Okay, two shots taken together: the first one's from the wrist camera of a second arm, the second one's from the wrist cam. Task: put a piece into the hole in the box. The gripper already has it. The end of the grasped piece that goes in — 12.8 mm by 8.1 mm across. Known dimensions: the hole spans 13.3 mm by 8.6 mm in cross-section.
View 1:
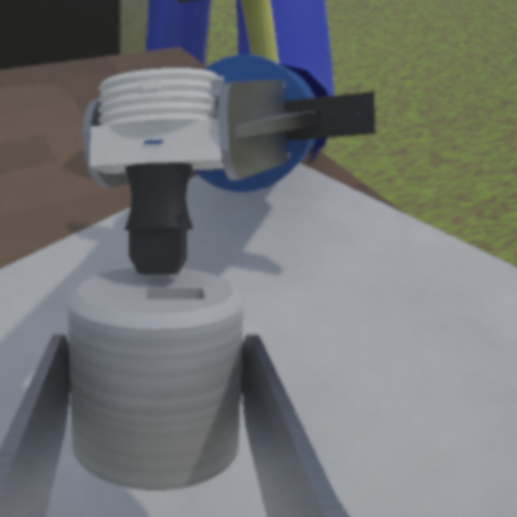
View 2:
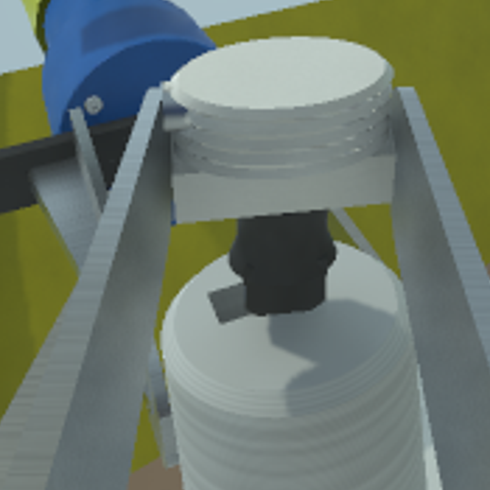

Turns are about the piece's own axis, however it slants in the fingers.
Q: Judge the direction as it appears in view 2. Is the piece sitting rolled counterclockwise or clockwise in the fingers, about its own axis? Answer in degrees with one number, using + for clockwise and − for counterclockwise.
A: -6

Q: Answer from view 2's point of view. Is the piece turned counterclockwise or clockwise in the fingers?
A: counterclockwise

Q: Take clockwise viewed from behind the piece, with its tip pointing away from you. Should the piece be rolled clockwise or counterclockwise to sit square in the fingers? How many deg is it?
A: clockwise, 6 degrees
